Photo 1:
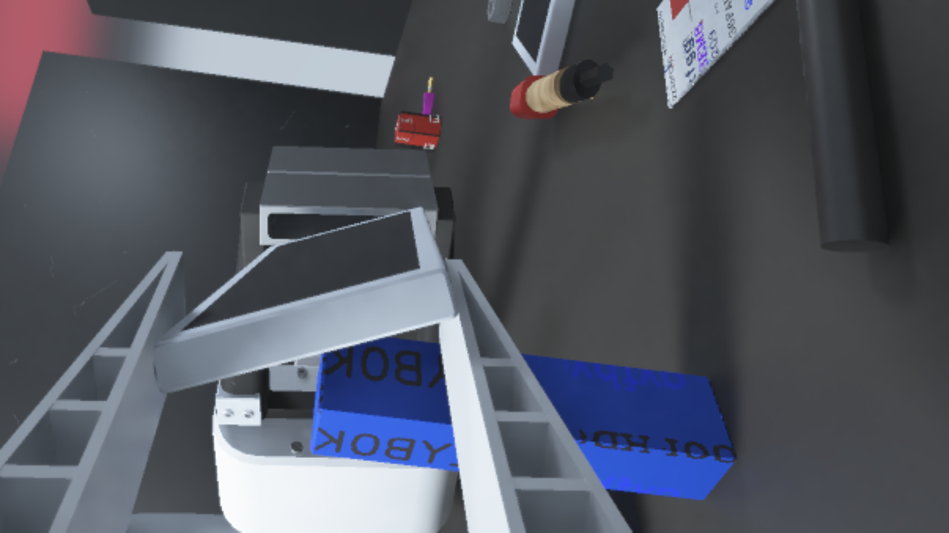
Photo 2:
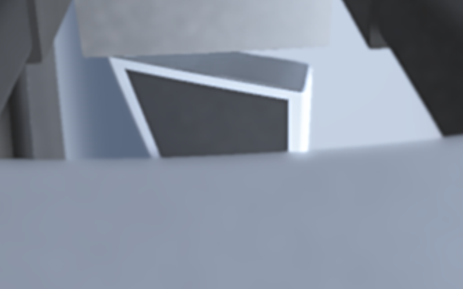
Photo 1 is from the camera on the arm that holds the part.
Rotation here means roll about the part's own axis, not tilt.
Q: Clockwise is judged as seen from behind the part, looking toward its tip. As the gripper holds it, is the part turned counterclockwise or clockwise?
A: counterclockwise
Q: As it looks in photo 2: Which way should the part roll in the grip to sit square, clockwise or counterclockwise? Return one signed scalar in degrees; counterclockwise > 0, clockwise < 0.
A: 17
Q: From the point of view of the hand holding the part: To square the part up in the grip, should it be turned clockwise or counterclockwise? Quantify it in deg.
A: clockwise, 17°
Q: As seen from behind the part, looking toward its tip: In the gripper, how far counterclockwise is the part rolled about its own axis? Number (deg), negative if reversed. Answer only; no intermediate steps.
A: 17
